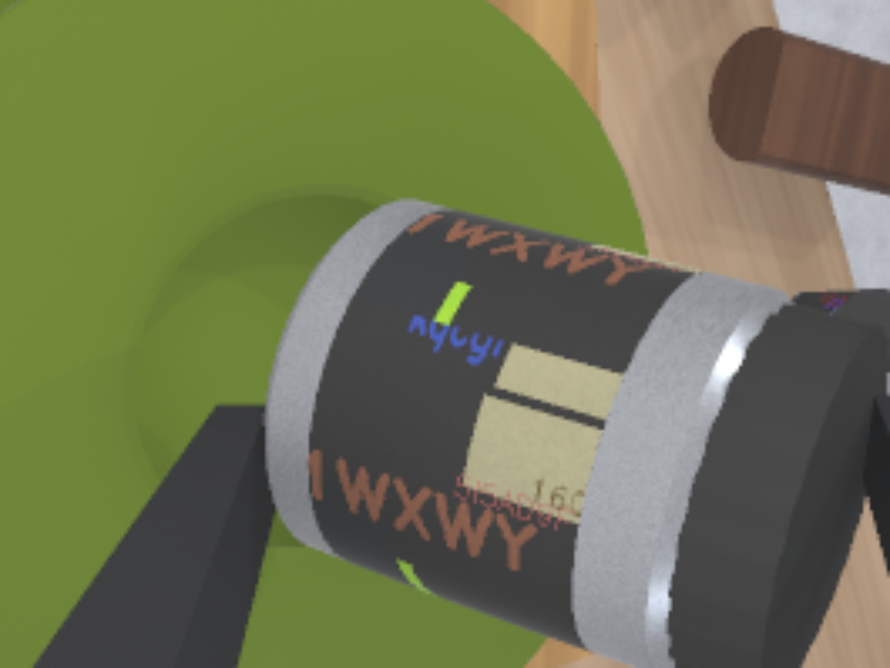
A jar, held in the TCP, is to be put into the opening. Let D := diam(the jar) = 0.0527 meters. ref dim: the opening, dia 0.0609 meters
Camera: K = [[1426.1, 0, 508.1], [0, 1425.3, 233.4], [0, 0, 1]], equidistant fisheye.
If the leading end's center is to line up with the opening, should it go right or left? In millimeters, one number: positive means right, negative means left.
+2.5
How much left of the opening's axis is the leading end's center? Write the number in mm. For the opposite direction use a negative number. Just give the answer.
+2.5
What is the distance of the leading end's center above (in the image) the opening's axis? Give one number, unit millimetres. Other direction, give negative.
+8.8
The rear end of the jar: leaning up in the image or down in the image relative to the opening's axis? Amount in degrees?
Down, 7°
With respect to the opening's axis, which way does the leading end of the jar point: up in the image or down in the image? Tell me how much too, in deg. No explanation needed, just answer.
Up, 7°
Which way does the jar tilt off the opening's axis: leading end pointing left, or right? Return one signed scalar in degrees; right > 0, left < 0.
-32
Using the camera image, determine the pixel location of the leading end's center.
(364, 373)
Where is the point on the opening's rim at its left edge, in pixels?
(135, 405)
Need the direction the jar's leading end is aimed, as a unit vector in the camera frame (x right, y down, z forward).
[-0.88, -0.22, 0.43]
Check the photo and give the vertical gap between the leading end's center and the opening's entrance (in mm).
27.3 mm
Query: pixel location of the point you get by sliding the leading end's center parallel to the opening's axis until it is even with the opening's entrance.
(297, 328)
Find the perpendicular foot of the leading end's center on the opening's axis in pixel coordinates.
(381, 428)
